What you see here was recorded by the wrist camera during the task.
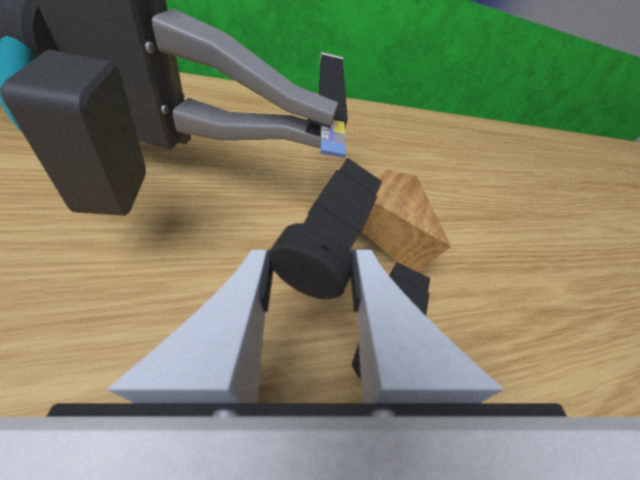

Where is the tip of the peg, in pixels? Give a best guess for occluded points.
(333, 153)
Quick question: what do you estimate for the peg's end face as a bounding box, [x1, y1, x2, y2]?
[320, 149, 346, 158]
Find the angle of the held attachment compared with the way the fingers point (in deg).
23.4 deg
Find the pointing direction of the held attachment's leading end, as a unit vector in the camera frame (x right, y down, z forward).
[0.40, -0.69, 0.61]
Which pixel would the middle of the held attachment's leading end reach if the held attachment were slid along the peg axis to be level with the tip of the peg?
(358, 161)
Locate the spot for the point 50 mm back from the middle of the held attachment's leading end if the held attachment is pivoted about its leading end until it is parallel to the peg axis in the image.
(368, 252)
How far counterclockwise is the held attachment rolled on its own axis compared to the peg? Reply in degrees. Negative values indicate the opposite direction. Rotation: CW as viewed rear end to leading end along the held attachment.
-12.2
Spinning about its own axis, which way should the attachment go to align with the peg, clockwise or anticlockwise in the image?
It should go anticlockwise.
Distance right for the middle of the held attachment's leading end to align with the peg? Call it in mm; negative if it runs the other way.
-13.6
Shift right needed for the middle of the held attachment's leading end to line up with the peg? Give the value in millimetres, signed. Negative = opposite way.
-13.6
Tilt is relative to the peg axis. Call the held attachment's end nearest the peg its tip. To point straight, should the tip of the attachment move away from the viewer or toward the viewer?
toward
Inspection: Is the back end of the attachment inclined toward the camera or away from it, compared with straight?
The back end is inclined 6.7° toward the camera.
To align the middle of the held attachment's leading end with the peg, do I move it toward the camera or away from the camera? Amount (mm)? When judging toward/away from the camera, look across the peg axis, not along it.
Toward, 6.9 mm
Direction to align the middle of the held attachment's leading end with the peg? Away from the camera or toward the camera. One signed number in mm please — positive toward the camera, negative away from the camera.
6.9
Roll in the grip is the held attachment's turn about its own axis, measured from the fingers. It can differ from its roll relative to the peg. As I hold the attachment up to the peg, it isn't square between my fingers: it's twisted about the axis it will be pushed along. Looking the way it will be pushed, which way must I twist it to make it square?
Counterclockwise
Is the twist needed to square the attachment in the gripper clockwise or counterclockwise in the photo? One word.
counterclockwise
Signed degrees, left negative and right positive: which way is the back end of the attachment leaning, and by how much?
-21.7°
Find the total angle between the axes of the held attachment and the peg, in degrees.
22.6 deg
